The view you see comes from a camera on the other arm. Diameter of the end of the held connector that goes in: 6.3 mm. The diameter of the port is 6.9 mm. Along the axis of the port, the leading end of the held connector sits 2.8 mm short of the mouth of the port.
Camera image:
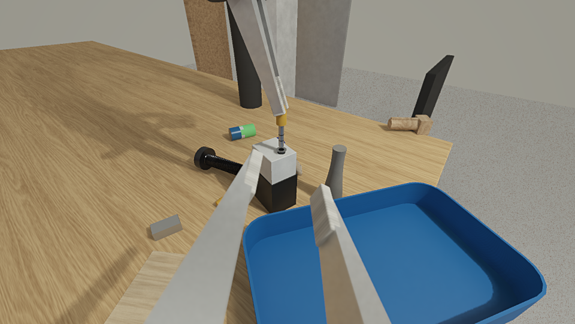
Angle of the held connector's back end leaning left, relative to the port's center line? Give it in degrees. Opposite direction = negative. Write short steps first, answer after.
Bottom at [281, 146]
30 mm back along its center line: [281, 123]
If it were straight, that would be at [281, 123]
The difference has a component of 0.0 px right
At about 0.89 px/mm, that's 0.0 / 0.89 = 0.0 mm
Its back end leans asin(0.0 / 30) = 0° that way
Answer: 0
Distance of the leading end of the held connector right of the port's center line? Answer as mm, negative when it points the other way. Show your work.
Bottom at [281, 146], port at [281, 149]
Gap along the axis ≈ 2.8 mm
Pushed straight in, it lands at [281, 148]
Its miss has a component of 0.1 px left
Scale that way ≈ 0.84 px/mm
Offset = 0.1 / 0.84 = 0.1 mm
Answer: -0.1
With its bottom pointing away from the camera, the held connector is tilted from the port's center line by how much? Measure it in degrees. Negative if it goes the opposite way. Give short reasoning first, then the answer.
If it were straight, the held connector would be seen about 58° from end-on
It's seen about 58° from end-on
Its back end leans 58 - 58 = 0°
Answer: 0
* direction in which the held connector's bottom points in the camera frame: [-0.01, 0.81, 0.58]
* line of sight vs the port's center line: 58°
